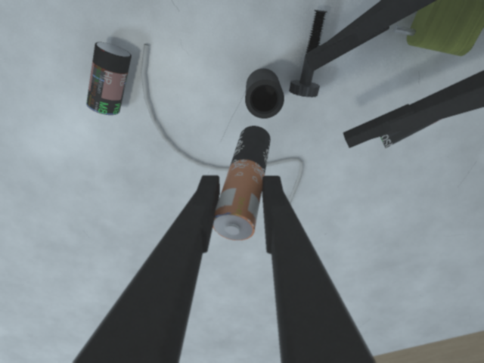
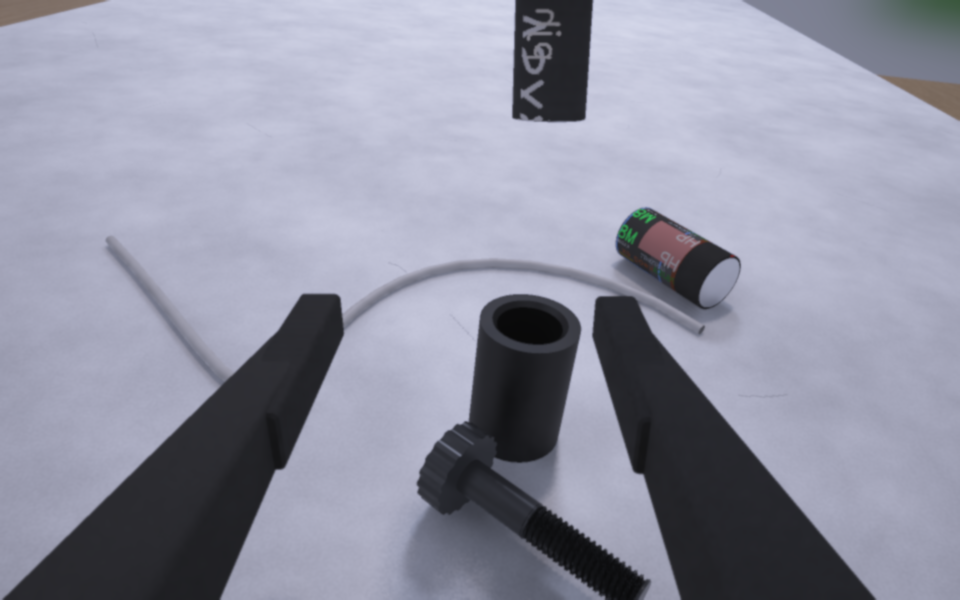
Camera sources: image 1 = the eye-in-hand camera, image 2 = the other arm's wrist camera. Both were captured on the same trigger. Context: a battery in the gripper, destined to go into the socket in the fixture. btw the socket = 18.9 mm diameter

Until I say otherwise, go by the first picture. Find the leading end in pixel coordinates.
[255, 138]
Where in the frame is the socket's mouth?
[264, 99]
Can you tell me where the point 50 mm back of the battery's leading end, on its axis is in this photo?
[239, 201]
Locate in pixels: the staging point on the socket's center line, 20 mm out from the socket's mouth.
[265, 108]
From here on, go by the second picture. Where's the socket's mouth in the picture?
[530, 321]
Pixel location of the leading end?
[548, 119]
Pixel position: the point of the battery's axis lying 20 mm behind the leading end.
[552, 32]
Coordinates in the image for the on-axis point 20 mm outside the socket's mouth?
[540, 260]
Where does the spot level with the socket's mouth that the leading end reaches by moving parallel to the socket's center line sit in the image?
[521, 301]
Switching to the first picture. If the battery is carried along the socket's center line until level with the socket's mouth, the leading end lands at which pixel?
[254, 109]
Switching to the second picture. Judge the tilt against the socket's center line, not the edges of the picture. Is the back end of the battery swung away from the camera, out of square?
Yes
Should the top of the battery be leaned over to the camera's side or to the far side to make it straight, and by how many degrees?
To the camera's side, 13 degrees.
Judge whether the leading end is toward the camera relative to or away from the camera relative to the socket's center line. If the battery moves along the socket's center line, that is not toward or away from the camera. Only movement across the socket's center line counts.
Away
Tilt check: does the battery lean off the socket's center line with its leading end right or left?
Right
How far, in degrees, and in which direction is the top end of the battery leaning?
6° to the left
